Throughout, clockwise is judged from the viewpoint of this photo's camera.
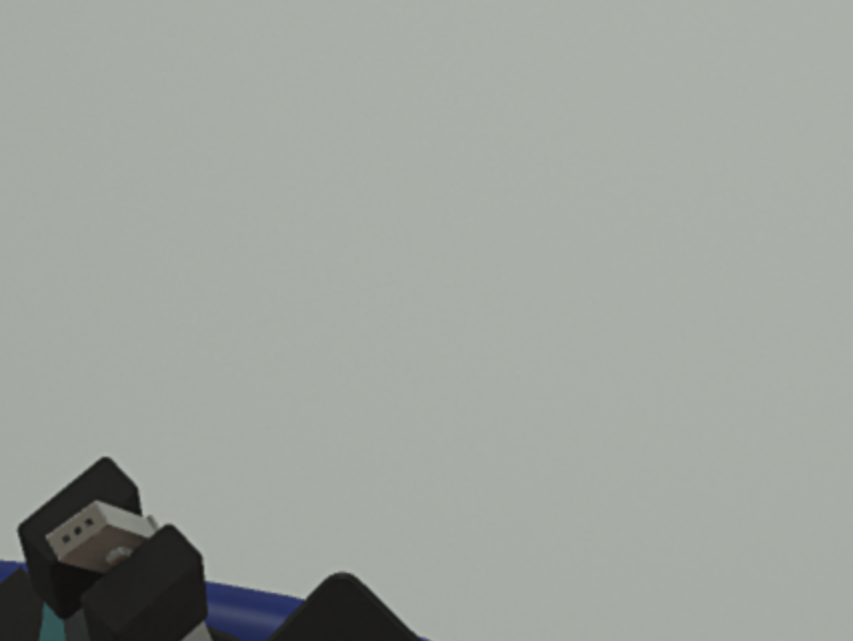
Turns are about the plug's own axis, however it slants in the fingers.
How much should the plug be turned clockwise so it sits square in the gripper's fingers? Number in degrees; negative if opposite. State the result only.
-11
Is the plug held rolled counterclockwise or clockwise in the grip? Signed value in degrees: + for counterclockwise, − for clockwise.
-11
